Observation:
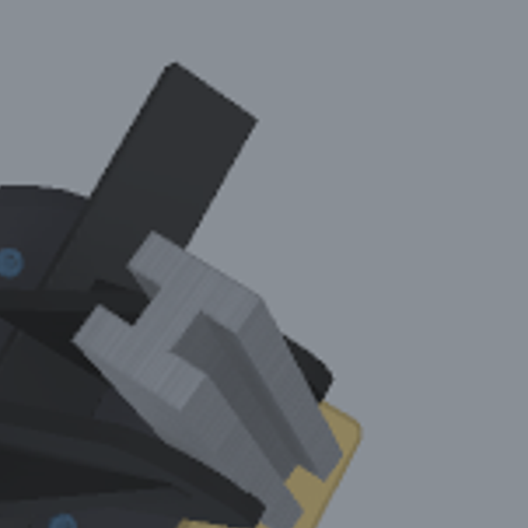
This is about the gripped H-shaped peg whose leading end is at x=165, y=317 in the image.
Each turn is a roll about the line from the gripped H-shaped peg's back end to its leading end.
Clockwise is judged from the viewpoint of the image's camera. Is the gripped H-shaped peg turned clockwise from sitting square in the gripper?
Yes
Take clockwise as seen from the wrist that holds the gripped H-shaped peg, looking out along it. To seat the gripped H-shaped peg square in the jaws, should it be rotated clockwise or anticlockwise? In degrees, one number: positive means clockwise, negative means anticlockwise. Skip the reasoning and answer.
8
